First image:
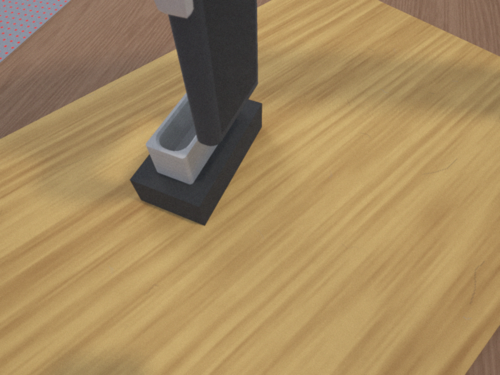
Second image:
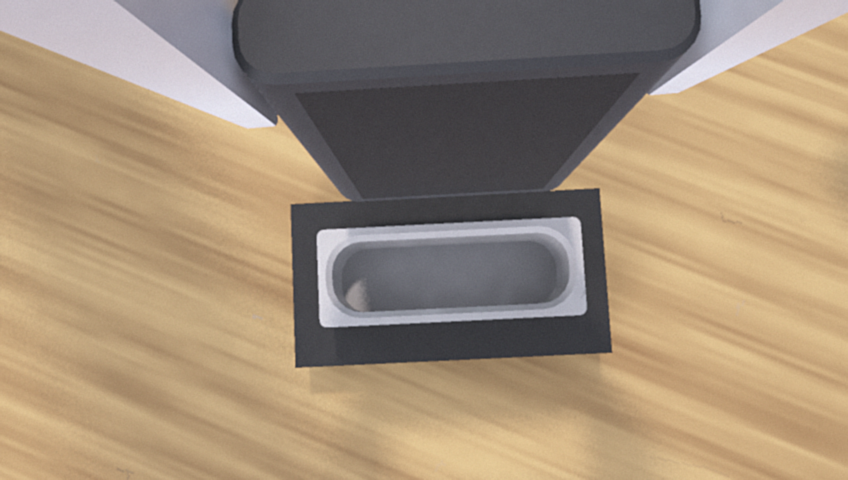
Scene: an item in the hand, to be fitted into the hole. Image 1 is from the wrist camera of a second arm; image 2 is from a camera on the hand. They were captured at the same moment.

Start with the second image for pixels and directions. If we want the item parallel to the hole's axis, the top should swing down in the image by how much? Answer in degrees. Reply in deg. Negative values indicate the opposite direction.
0
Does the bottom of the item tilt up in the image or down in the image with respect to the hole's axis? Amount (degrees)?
0 degrees
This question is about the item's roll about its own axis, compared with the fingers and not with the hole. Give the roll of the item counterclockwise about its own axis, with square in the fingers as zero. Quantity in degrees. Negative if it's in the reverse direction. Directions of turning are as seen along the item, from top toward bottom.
-1
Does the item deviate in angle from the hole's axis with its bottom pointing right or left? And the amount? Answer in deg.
0 degrees
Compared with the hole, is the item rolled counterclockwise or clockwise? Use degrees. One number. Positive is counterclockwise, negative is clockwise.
0
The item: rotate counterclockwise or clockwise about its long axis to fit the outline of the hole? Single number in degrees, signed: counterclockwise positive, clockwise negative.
0
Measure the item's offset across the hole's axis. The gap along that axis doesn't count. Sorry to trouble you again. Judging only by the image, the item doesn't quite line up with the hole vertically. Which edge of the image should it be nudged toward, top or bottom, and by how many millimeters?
Bottom, 25 mm
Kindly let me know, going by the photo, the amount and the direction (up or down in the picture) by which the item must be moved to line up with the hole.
Down, 25 mm
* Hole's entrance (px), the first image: (194, 110)
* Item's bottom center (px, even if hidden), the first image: (229, 109)
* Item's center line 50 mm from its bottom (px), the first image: (220, 25)
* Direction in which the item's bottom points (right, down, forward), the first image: [0.03, 0.56, 0.83]
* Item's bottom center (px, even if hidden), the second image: (450, 170)
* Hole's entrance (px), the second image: (450, 271)
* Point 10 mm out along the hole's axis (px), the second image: (451, 269)
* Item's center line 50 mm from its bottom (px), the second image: (455, 119)
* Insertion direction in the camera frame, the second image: [0.03, 0.11, 0.99]
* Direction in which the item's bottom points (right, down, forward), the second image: [0.03, 0.10, 0.99]
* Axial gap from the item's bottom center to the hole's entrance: 11 mm
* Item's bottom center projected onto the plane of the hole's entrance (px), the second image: (449, 178)
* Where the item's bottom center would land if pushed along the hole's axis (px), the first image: (231, 123)
